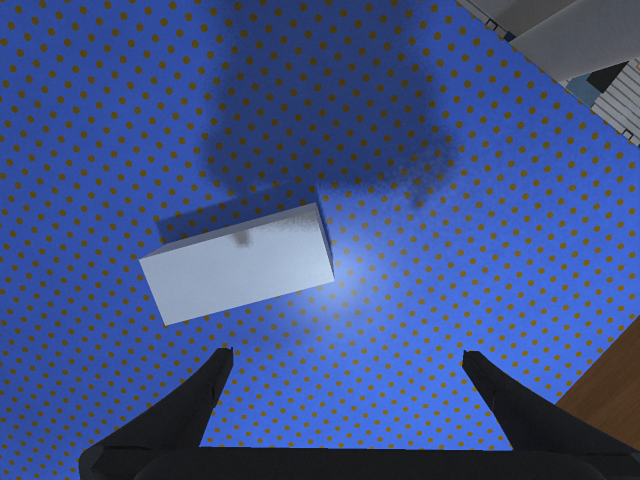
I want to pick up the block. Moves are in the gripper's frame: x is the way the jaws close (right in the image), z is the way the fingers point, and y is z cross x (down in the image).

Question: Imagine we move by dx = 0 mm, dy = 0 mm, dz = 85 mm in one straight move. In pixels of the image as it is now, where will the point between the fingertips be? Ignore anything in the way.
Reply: (338, 280)

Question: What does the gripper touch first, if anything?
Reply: The block
